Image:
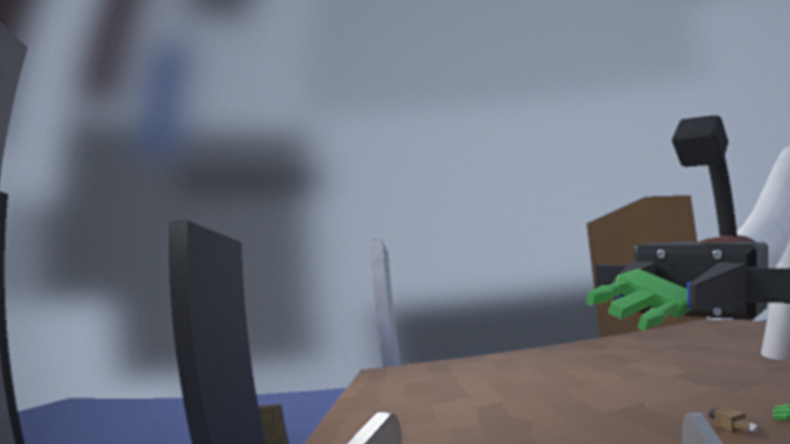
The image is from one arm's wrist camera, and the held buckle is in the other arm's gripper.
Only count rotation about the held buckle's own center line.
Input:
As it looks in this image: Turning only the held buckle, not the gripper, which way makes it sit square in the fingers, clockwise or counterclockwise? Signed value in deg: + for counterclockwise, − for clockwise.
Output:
20
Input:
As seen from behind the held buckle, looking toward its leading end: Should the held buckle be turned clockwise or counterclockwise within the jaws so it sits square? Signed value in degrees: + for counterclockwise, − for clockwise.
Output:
-20
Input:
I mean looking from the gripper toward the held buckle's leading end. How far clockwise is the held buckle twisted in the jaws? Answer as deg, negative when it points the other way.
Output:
-20
